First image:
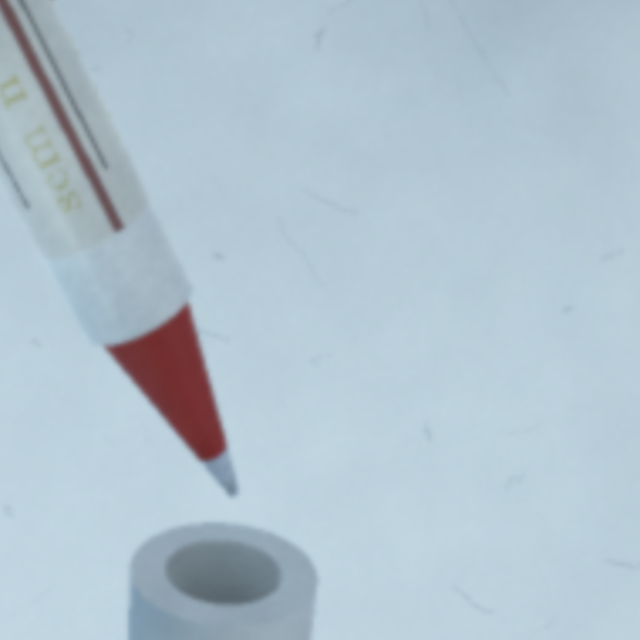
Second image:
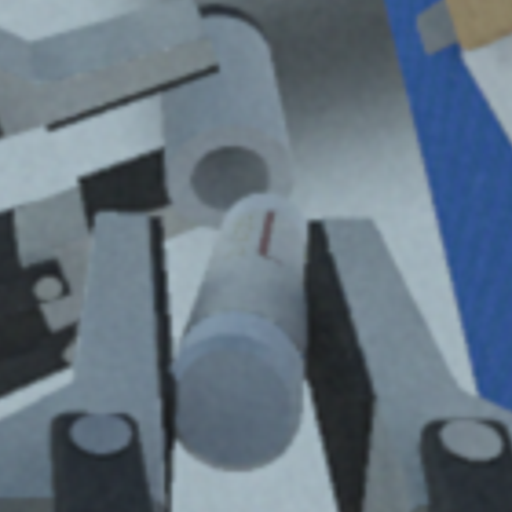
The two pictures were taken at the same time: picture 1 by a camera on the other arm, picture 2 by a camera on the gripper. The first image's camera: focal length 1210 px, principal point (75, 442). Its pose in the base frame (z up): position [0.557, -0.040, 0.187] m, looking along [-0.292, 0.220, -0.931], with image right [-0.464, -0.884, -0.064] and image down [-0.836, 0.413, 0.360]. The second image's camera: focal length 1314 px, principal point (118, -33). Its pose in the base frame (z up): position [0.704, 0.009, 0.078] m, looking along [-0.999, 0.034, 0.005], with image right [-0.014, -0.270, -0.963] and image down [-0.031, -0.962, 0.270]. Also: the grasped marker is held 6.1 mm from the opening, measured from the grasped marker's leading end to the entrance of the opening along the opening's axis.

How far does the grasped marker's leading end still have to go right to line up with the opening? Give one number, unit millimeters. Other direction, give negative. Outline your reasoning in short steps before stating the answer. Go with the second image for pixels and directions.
Leading end at (273, 201), opening at (230, 179)
Gap along the axis ≈ 6.1 mm
Pushed straight in, it lands at (269, 177)
Its miss has a component of 38.1 px right
Scale that way ≈ 6.53 px/mm
Offset = 38.1 / 6.53 = 5.8 mm
Final answer: -5.8
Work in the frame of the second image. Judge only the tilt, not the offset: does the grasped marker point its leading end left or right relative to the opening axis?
Right
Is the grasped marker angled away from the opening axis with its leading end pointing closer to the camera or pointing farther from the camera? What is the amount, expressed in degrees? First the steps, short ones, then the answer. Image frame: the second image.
If it were straight, the grasped marker would be seen about 38° from end-on
It's seen about 12° from end-on
Its back end leans 38 - 12 = 26° closer to the camera, so its leading end points farther from the camera
Final answer: Farther, 26°
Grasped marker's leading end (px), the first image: (234, 494)
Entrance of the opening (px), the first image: (223, 571)
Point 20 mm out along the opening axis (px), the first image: (234, 400)
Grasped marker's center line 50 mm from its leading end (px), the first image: (13, 71)
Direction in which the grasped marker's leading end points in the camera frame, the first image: [0.45, 0.78, 0.43]
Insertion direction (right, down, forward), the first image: [0.00, 0.89, 0.46]
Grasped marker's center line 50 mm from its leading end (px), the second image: (255, 291)
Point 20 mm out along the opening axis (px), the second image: (242, 264)
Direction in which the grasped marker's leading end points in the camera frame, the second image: [0.16, -0.02, 0.99]
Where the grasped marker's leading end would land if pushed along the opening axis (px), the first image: (231, 542)
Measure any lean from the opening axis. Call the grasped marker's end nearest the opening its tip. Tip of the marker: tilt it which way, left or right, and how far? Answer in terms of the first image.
26° to the left
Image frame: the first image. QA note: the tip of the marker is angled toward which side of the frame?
Right
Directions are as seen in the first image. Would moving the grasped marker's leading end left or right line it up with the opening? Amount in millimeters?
Left, 0.7 mm
